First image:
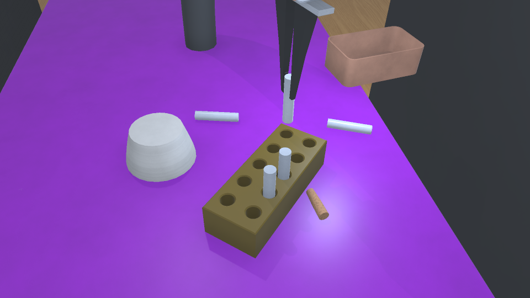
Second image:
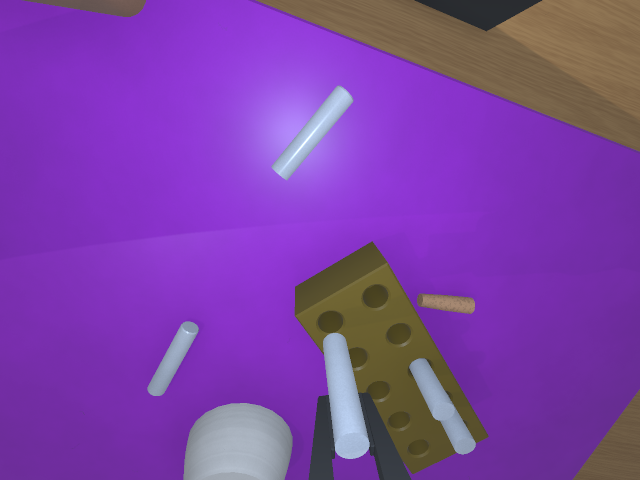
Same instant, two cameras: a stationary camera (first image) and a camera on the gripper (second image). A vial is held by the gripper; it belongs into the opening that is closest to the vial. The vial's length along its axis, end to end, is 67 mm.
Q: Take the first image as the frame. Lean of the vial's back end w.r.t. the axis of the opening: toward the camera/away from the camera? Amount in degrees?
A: 0 degrees
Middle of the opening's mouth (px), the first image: (286, 133)
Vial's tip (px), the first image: (287, 120)
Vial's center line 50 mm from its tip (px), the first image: (289, 88)
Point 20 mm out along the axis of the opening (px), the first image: (286, 121)
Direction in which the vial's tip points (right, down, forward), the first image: [-0.01, 0.75, 0.66]
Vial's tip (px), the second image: (334, 342)
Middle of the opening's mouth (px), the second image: (330, 323)
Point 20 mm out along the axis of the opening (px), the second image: (334, 341)
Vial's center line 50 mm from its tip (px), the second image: (346, 410)
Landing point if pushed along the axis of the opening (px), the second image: (330, 322)
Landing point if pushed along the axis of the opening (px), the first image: (286, 133)
